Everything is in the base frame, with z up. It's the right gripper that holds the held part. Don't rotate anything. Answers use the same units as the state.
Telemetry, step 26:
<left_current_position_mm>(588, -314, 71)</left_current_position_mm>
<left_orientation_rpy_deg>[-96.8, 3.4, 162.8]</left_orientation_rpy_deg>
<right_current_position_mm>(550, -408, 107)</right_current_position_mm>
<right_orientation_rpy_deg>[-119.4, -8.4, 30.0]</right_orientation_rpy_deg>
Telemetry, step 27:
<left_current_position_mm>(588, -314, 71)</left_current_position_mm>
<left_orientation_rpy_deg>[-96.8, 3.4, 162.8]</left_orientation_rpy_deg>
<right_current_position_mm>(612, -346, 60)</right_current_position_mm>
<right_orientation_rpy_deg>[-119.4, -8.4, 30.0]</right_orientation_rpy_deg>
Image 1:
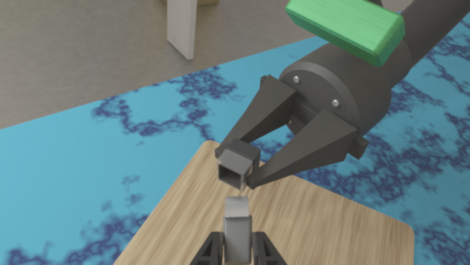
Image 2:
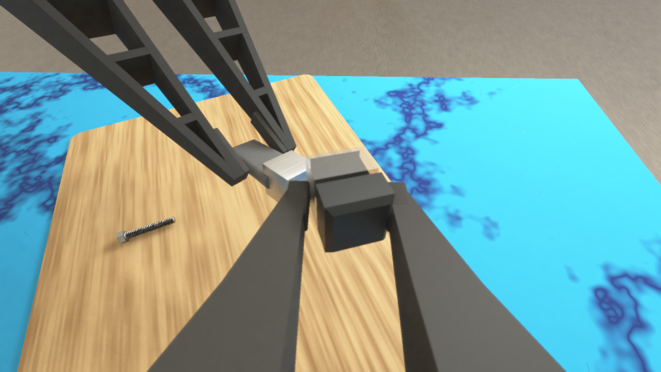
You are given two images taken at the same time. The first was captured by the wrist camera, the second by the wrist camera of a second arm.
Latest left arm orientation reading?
[-96.8, 3.4, 162.8]
